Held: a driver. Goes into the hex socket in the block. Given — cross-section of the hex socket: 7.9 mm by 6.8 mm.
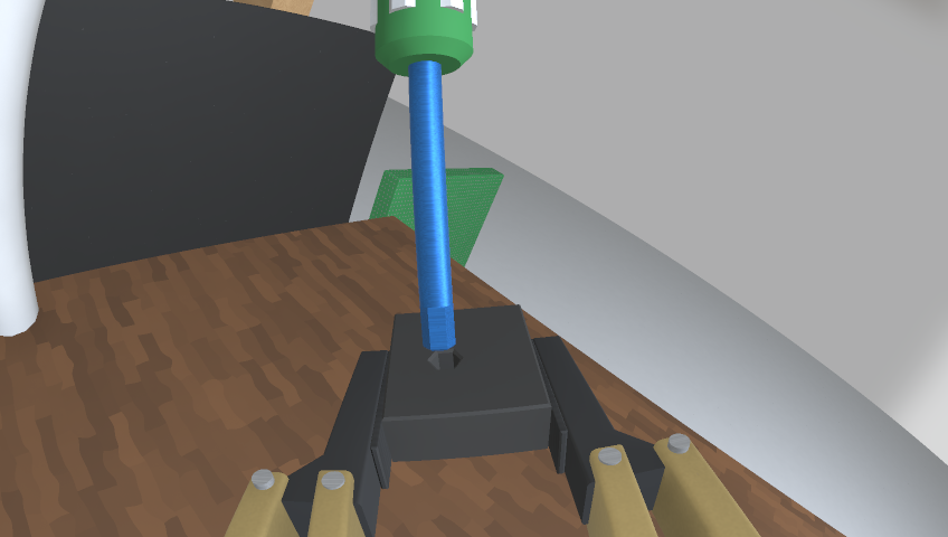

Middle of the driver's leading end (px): (439, 347)
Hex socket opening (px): (445, 358)
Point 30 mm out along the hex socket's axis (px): (434, 255)
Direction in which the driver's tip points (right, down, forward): [0.05, 0.99, 0.10]
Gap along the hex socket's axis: 11.2 mm
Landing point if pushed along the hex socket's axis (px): (443, 383)

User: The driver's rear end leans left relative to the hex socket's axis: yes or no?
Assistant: No

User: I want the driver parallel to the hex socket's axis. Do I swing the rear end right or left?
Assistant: Left

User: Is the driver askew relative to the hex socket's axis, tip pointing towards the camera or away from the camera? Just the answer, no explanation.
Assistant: Towards

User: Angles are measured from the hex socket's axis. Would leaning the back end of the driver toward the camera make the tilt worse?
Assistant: No

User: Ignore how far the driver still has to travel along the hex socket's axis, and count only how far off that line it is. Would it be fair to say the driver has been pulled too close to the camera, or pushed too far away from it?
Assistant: pulled

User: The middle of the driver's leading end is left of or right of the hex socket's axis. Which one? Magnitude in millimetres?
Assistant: 1.1 mm left

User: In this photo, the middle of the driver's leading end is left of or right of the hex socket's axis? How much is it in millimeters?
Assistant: 1.1 mm left
